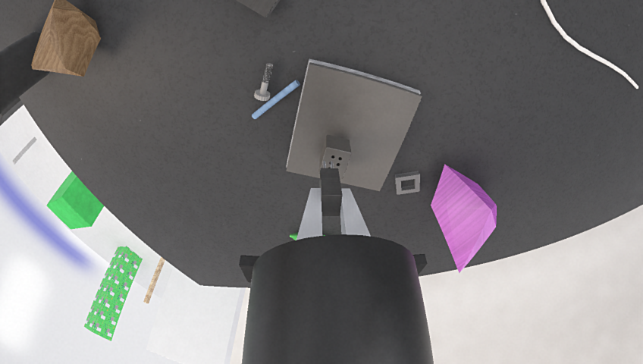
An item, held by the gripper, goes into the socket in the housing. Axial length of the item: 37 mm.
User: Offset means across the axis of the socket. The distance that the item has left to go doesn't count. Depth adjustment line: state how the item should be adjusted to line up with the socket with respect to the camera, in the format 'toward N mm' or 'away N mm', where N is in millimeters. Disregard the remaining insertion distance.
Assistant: away 2.4 mm

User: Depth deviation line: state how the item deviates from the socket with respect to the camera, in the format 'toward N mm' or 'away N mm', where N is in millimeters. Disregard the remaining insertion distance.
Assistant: toward 2.4 mm

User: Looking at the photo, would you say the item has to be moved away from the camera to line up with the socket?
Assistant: Yes

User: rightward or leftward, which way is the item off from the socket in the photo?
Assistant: leftward

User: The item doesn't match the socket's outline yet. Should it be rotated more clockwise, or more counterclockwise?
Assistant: It should be rotated more clockwise.

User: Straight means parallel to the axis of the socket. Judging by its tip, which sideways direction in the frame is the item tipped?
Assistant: Left

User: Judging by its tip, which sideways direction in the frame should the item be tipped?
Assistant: Right
